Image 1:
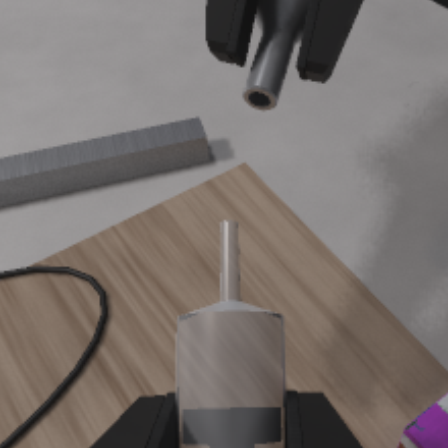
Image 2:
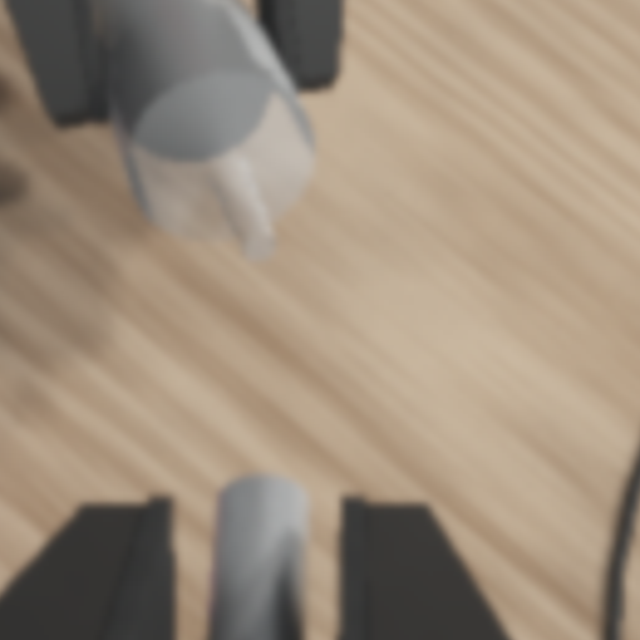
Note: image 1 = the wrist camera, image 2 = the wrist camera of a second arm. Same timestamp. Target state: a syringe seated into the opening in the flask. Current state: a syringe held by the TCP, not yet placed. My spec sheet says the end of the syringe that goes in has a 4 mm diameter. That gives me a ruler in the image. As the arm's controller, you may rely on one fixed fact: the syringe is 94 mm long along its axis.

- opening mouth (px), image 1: (259, 99)
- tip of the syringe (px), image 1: (229, 222)
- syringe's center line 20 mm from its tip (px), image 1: (230, 324)
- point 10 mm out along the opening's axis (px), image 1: (247, 137)
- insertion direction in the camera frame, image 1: [0.24, -0.89, 0.39]
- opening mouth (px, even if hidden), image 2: (263, 498)
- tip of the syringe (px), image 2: (259, 247)
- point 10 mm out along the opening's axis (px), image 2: (267, 403)
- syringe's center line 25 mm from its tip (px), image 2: (211, 132)
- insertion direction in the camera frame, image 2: [0.00, 0.68, -0.74]
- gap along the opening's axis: 30 mm
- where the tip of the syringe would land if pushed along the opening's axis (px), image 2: (244, 502)
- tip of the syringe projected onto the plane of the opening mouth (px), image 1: (266, 103)
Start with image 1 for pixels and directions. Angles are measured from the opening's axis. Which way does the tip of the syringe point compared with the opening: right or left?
Left
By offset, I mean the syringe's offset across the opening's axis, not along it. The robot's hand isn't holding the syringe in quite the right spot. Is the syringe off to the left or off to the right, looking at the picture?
It's off to the right.
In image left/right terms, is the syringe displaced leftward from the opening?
No
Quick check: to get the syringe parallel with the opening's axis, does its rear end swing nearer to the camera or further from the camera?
nearer
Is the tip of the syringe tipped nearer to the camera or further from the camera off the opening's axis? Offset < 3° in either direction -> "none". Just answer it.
nearer
